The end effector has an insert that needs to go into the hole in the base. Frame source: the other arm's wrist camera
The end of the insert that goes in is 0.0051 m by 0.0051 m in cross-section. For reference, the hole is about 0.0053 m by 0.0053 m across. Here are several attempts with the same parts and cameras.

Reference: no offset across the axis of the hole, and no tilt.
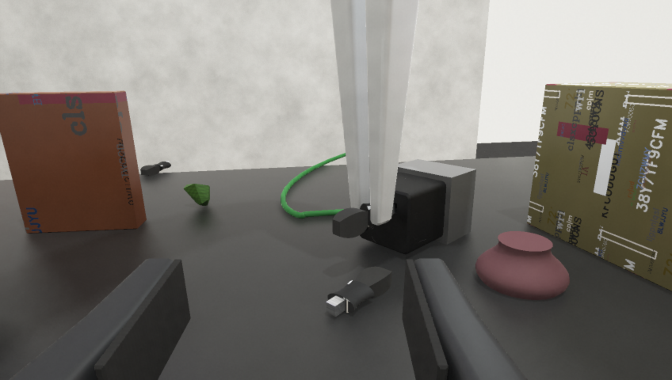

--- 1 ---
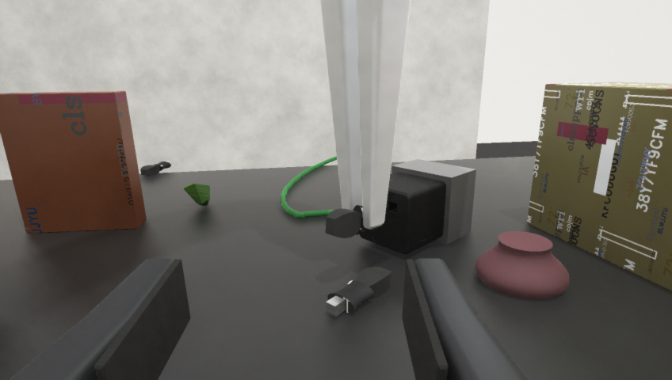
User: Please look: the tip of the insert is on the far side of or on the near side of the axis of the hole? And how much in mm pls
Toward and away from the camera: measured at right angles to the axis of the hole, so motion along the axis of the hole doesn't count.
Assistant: far side, 0.9 mm
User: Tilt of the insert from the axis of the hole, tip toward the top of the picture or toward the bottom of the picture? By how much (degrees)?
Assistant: down, 5 degrees
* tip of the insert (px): [381, 214]
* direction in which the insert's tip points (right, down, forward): [0.66, -0.09, 0.74]

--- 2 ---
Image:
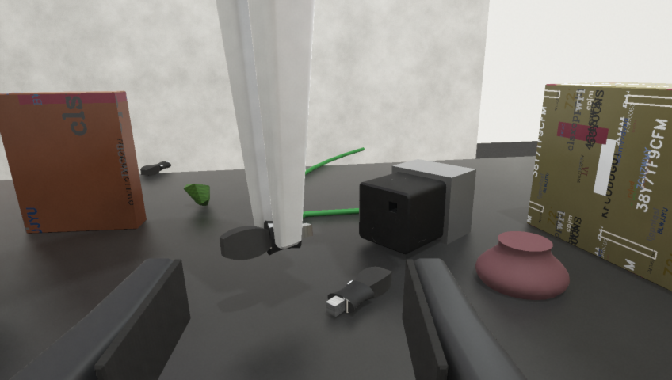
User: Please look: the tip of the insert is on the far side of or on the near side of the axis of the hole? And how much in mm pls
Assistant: far side, 1.2 mm
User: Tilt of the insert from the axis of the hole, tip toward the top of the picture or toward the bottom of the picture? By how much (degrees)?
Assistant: down, 7 degrees
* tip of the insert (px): [309, 229]
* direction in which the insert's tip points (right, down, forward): [0.83, -0.13, 0.55]

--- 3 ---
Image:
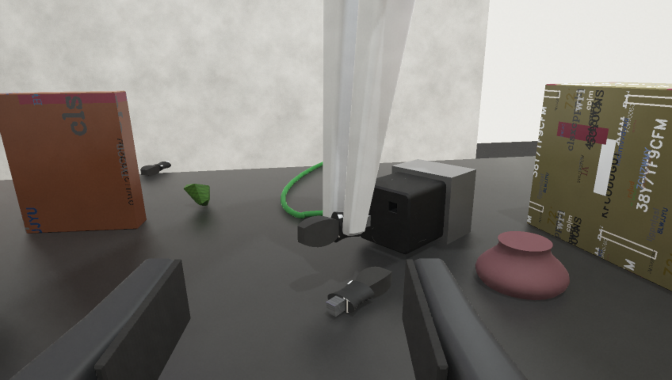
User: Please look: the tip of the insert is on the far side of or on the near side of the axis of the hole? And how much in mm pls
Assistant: near side, 1.3 mm
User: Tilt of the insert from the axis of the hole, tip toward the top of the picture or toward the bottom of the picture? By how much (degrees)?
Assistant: down, 5 degrees
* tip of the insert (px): [367, 219]
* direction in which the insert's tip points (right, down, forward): [0.76, -0.13, 0.63]

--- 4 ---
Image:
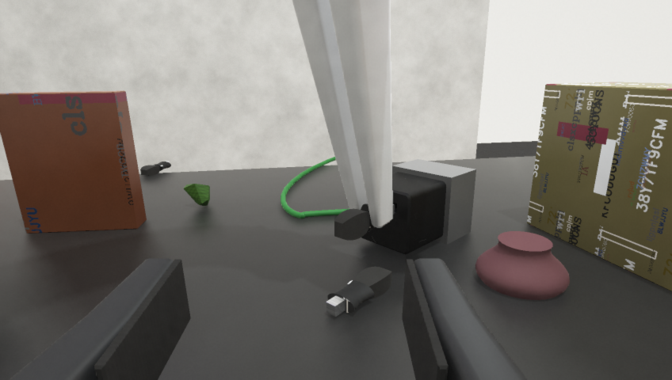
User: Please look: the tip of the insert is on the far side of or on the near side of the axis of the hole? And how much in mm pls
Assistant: near side, 3.6 mm
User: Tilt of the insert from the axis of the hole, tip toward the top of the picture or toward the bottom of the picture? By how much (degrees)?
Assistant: up, 2 degrees
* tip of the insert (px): [390, 208]
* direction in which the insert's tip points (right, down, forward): [0.68, -0.23, 0.70]

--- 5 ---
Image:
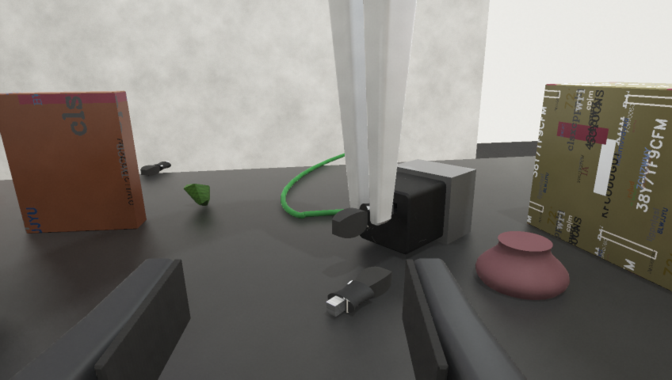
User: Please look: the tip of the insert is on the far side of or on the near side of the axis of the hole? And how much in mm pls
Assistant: 0.0 mm
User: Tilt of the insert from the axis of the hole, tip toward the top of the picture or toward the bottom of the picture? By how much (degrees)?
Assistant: 0 degrees
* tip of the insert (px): [390, 208]
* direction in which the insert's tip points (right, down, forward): [0.72, -0.21, 0.66]

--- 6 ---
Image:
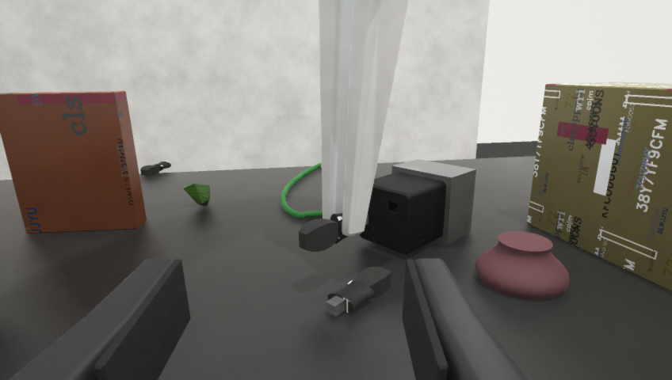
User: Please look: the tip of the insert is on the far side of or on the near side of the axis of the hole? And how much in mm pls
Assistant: 0.0 mm
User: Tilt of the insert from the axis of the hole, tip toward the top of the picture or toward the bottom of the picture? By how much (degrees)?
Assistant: 0 degrees
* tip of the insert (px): [364, 217]
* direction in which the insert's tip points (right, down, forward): [0.72, -0.22, 0.66]

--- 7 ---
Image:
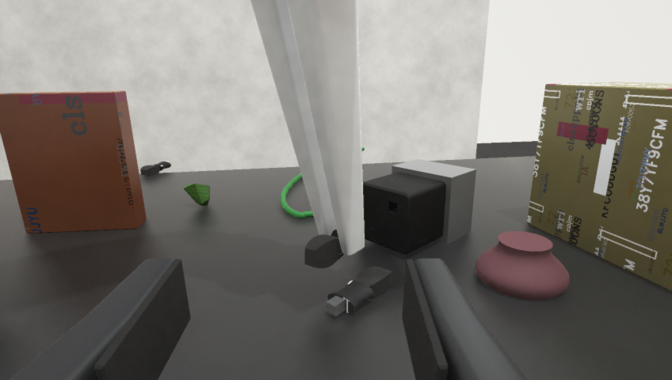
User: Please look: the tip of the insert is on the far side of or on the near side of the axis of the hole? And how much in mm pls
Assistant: far side, 3.4 mm
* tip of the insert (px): [360, 233]
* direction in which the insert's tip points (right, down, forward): [0.58, -0.18, 0.79]
